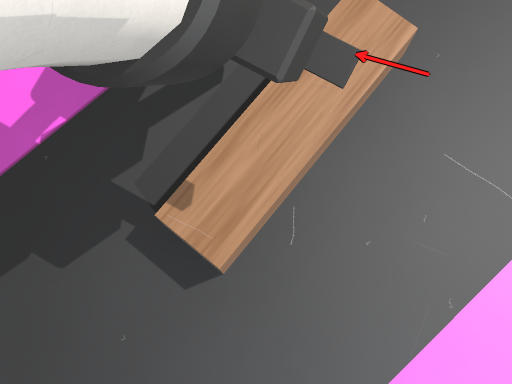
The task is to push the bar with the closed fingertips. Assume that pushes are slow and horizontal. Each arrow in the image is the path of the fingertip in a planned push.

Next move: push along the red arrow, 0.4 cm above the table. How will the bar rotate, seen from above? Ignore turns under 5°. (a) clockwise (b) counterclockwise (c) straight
b
